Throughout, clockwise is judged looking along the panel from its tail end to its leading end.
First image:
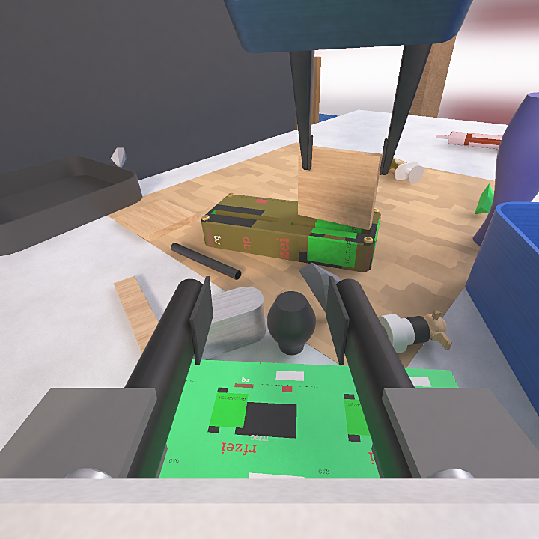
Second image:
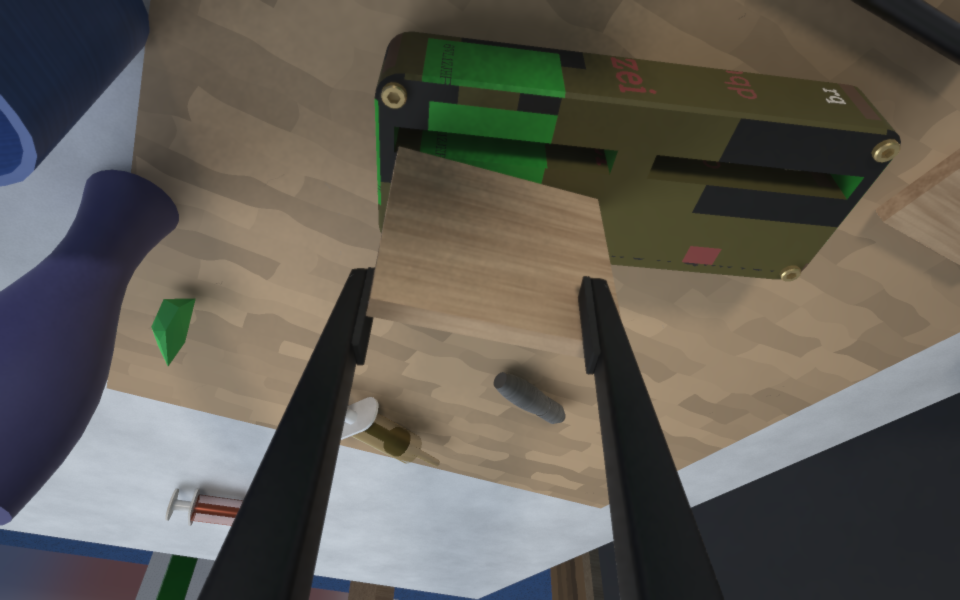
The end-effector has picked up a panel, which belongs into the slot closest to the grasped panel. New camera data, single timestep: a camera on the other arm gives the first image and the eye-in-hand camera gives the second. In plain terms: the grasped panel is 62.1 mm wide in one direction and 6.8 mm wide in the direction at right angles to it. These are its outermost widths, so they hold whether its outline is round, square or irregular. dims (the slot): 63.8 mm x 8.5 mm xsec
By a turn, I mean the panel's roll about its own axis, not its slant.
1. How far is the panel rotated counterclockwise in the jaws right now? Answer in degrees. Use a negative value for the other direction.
-15.5

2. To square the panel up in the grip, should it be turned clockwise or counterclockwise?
counterclockwise

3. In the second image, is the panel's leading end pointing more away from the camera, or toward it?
away
